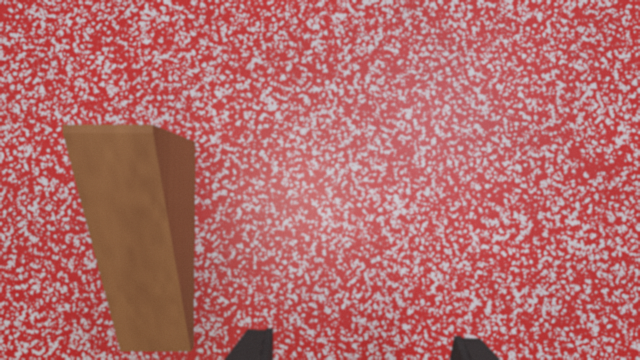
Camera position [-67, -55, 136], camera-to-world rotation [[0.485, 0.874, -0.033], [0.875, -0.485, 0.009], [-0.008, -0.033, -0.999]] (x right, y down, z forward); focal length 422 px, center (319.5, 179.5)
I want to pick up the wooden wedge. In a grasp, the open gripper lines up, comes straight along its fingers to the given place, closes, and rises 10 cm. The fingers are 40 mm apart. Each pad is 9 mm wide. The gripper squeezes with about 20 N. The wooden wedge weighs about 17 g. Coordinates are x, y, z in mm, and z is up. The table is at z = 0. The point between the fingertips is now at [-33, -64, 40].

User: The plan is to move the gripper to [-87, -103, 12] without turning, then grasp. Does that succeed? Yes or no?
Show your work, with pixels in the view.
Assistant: Open fingertips: [79, 212] and [215, 217]
Their height above the table: 12 mm
Way in: clear.
The fingers overlap it by 11 mm from their tips.
Width at the pads: 22 mm
Once gripped, the pads press on it head-on.
Weight: about 17 g
Center of mass: [145, 217]
The pads can hold that.
Answer: Yes
